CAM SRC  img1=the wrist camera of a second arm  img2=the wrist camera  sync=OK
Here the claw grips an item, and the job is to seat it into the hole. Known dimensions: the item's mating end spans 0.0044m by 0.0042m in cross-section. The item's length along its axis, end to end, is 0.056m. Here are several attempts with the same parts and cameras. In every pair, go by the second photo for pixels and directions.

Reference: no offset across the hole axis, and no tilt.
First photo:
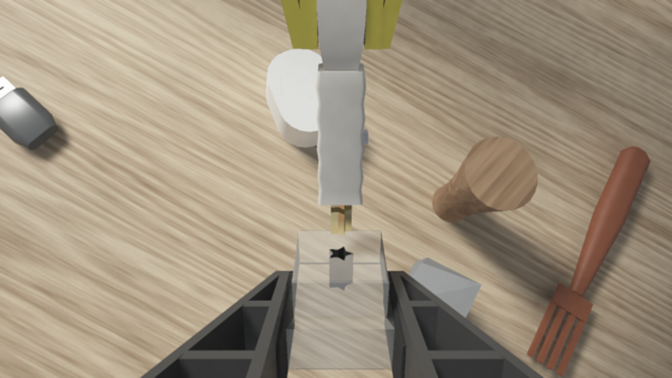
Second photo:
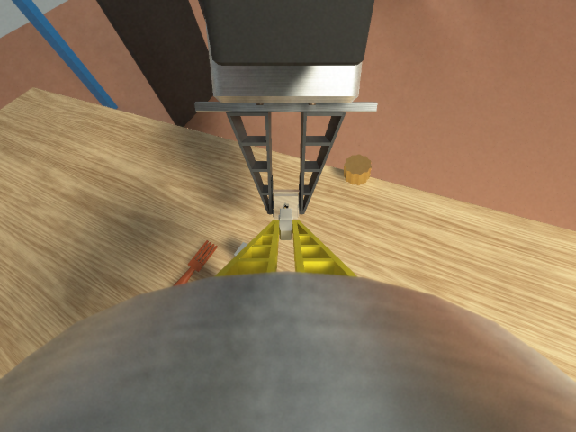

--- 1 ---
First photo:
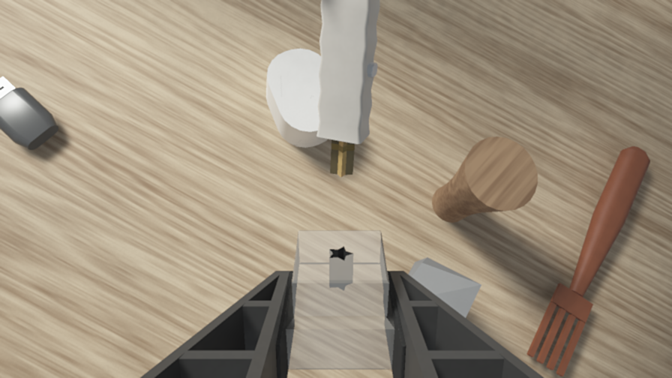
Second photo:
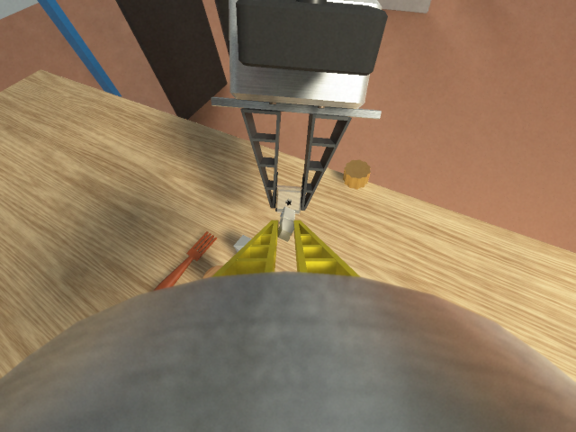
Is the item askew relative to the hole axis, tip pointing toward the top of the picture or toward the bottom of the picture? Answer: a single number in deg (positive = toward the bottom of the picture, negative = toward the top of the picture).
-1

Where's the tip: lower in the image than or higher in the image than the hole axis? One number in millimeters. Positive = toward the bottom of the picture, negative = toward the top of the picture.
1.1

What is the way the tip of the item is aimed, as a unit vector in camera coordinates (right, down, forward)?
[0.05, -0.26, 0.97]

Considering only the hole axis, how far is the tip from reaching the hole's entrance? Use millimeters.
18.2 mm

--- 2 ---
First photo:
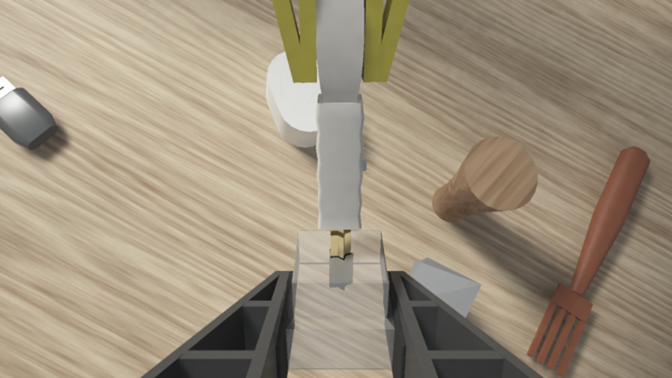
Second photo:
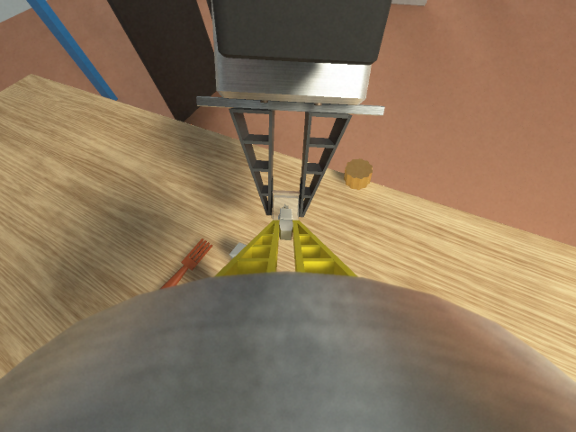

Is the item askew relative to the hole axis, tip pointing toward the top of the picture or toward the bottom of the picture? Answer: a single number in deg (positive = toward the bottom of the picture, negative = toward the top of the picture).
0

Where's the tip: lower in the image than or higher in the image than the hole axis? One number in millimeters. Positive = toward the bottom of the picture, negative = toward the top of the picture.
0.1

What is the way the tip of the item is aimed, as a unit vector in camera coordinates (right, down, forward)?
[0.00, -0.25, 0.97]

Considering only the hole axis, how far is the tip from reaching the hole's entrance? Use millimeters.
0.2 mm
